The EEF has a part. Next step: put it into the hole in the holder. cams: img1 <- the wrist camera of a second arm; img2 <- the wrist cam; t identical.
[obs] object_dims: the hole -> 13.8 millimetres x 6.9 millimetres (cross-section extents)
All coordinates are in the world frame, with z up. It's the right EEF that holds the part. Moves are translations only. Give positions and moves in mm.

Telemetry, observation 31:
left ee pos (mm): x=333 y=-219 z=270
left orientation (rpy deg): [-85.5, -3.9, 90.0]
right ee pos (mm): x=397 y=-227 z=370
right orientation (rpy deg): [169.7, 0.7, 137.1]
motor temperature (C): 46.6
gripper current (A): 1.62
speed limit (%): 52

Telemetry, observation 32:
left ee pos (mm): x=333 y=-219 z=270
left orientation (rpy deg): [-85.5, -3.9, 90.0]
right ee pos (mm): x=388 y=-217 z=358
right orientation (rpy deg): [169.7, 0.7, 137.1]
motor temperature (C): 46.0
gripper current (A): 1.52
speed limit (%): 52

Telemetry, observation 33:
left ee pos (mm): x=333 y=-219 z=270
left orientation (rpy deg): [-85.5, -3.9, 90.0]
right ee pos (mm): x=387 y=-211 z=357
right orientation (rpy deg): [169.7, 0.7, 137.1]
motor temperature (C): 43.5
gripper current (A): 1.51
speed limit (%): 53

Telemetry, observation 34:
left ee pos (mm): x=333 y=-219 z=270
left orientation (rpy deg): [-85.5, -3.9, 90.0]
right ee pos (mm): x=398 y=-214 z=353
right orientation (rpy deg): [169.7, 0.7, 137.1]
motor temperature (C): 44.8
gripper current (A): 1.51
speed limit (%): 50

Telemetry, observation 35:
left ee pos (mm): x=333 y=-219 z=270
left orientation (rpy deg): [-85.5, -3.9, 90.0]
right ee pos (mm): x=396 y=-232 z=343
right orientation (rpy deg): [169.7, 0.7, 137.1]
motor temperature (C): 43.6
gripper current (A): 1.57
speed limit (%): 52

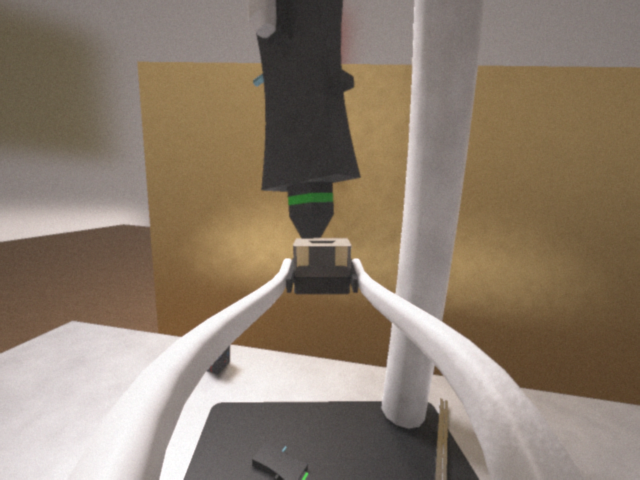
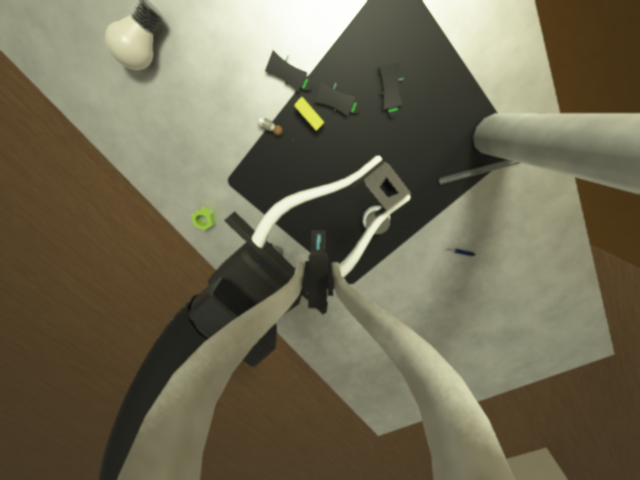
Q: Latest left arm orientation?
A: [-85.5, -3.9, 90.0]
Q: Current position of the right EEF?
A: x=396 y=-232 z=343
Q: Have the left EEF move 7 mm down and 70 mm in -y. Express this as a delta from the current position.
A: x=0 y=-70 z=-7
